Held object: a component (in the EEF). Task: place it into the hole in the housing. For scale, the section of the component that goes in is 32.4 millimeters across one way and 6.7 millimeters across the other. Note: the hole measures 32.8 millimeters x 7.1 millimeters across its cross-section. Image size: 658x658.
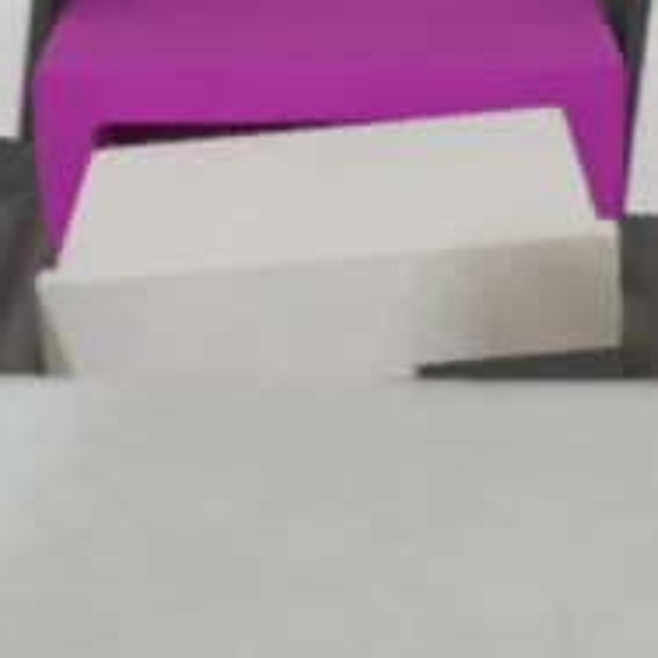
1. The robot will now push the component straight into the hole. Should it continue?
No. Twist the component 5 degrees clockwise, as seen from its tail end. Then slide it straight in.
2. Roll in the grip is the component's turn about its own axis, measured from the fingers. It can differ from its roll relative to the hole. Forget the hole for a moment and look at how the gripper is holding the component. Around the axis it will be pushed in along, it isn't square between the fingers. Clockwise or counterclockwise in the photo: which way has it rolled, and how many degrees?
counterclockwise, 6 degrees
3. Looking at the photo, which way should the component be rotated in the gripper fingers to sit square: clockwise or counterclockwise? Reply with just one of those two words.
clockwise
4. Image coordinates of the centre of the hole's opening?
[330, 169]
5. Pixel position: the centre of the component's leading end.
[330, 173]
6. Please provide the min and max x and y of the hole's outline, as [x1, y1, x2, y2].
[92, 119, 568, 218]
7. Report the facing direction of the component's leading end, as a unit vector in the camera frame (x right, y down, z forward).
[0.00, -0.42, 0.91]
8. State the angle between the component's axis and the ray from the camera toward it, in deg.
20 degrees
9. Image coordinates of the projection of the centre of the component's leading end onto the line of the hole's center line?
[330, 175]
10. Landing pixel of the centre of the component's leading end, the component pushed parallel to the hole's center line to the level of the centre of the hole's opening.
[330, 167]
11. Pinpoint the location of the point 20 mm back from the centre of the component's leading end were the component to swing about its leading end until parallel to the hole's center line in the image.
[329, 290]
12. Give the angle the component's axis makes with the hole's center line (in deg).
0 degrees
